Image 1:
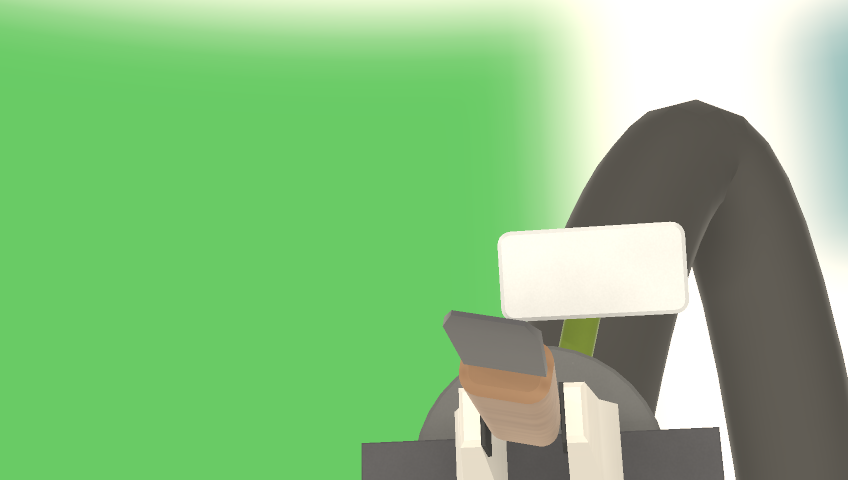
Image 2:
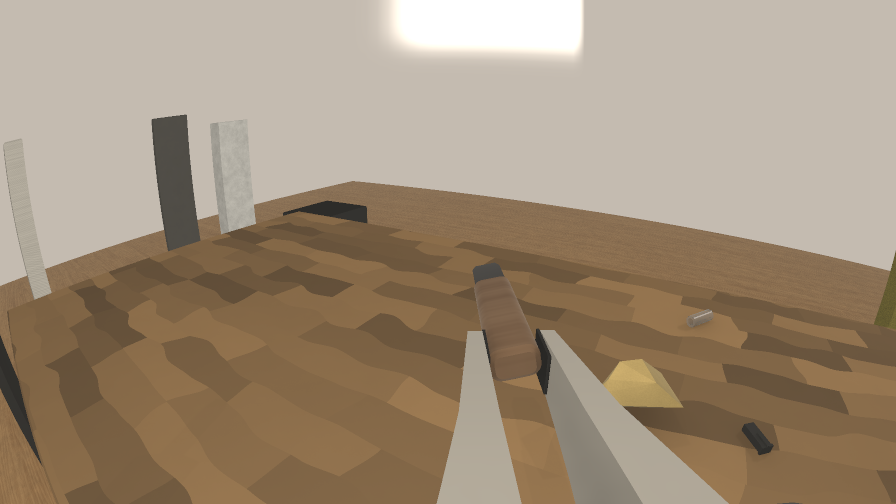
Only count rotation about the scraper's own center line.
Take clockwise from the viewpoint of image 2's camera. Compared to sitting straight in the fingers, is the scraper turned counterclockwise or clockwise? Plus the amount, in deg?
12° counterclockwise
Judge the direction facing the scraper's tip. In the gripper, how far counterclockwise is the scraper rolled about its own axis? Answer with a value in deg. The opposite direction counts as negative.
-12
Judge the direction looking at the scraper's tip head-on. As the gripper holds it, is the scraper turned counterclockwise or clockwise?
Clockwise
